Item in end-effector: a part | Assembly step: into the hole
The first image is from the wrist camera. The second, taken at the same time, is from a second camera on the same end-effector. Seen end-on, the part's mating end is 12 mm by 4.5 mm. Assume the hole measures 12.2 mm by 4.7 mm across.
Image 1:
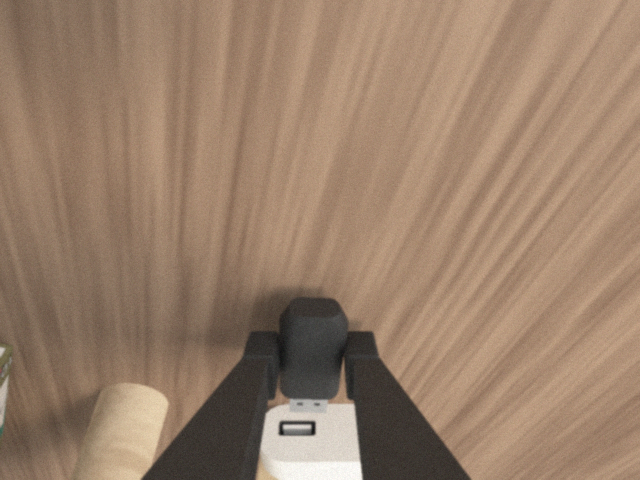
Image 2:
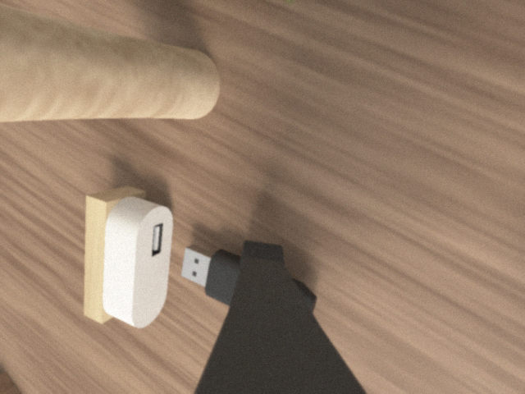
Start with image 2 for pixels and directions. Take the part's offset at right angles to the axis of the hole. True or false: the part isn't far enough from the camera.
False
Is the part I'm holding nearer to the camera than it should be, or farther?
It's farther than it should be.
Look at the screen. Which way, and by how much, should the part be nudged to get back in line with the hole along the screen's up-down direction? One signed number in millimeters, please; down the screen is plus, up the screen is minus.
-3.2 mm
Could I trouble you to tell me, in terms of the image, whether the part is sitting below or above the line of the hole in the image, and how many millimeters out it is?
Below, 3.2 mm
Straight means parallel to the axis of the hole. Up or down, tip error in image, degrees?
Up 3°
